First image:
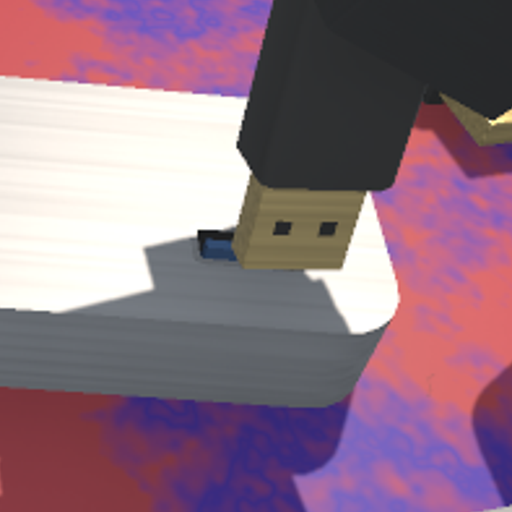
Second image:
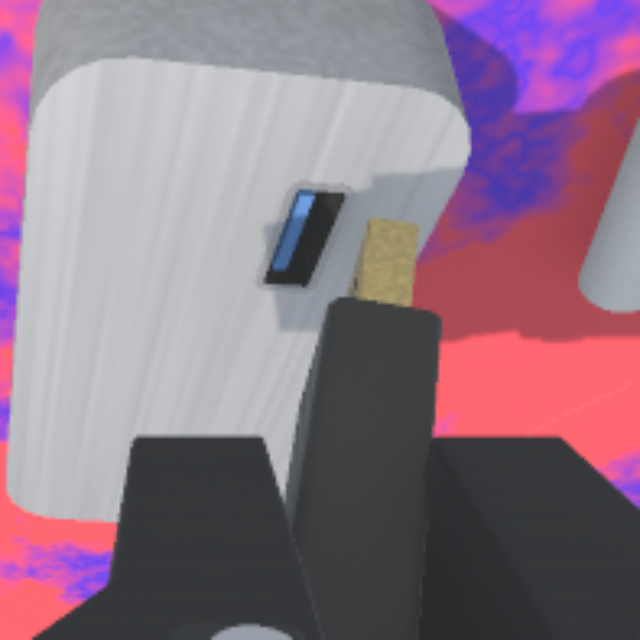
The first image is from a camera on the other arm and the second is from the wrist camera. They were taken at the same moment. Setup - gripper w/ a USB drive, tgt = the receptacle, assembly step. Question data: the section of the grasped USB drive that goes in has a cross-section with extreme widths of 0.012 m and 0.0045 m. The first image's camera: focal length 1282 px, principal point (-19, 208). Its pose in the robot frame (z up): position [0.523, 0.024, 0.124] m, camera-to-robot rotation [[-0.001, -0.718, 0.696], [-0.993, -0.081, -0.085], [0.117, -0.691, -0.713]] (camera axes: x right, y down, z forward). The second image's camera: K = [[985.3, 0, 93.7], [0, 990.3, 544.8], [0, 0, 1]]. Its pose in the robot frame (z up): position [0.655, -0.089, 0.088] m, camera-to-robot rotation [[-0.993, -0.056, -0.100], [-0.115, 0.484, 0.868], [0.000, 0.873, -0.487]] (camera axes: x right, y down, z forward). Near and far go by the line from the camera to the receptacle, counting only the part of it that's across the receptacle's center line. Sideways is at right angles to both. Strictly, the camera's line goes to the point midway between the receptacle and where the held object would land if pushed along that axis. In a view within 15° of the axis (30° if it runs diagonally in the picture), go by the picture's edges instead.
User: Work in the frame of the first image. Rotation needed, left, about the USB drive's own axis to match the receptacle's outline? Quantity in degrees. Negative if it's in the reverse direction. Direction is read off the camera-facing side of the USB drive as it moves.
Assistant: 7

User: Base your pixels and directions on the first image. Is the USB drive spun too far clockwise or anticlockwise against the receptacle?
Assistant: anticlockwise

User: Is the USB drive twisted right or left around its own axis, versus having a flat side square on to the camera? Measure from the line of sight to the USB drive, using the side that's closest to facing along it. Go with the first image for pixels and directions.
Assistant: right

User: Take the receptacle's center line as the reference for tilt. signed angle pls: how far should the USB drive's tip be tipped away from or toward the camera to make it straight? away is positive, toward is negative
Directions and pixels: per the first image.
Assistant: +12°

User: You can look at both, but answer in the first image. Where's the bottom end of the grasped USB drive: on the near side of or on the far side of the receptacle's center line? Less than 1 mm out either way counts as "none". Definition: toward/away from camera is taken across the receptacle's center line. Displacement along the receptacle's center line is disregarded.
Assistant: near side

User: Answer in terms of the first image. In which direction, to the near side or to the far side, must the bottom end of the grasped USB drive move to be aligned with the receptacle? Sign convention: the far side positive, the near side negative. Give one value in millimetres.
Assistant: 5

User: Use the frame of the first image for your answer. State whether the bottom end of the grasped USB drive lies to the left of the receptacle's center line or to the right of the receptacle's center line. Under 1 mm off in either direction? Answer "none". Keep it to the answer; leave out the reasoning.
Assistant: right

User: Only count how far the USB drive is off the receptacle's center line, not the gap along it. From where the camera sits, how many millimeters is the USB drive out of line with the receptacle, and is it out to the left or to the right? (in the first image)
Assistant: 4 mm, to the right
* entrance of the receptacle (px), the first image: (248, 247)
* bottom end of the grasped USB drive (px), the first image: (285, 259)
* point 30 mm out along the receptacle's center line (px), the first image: (325, 51)
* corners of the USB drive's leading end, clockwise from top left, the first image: (229, 247), (327, 249), (342, 271), (242, 270)
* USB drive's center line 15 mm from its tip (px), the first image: (319, 144)
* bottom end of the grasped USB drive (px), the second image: (378, 269)
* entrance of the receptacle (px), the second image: (302, 240)
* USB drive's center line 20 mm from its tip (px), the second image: (357, 432)
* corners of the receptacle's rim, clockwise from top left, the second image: (297, 188), (347, 193), (307, 287), (262, 283)
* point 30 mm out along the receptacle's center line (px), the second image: (339, 499)
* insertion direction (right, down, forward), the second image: [0.00, -0.87, 0.49]
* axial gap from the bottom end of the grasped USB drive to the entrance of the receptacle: 5 mm
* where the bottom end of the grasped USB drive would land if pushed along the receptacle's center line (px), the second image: (371, 230)
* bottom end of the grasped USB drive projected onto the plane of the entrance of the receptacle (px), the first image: (273, 288)

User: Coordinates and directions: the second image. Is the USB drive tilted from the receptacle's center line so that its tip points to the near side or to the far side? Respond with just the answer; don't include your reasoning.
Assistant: far side
